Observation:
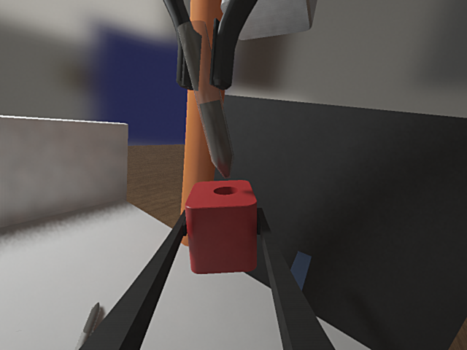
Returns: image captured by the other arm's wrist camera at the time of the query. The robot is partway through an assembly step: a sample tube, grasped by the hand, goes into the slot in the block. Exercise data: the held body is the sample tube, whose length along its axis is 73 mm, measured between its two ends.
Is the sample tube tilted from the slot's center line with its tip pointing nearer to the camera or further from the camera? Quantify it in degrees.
6° further

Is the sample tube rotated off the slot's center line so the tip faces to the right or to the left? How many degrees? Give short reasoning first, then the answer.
Tip at (227, 177)
50 mm back along its center line: (204, 82)
If it were straight, that would be at (224, 81)
The difference has a component of 18.8 px to the left
At about 2.06 px/mm, that's 18.8 / 2.06 = 9.1 mm
Its tail end leans asin(9.1 / 50) = 10° that way, so its tip points to the right
Answer: 10° right
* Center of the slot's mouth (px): (225, 190)
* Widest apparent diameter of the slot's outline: 25 px
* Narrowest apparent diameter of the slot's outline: 8 px
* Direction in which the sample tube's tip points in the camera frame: [0.20, 0.91, 0.36]

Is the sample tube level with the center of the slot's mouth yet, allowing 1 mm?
No
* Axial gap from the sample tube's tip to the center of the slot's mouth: 7.7 mm
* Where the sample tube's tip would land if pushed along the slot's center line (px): (227, 190)
